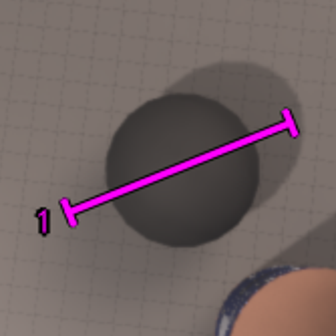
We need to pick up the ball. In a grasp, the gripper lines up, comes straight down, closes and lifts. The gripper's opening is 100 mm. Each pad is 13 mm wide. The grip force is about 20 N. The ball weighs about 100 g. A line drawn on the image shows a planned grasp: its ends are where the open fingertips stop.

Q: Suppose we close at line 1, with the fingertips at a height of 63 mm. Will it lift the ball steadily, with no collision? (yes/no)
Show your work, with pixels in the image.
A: Open fingertips: (68, 212) and (290, 122)
Way in: clear.
The fingers overlap it by 6 mm from their tips.
They meet a corner or a slope.
That's too steep for friction to hold.
Answer: no
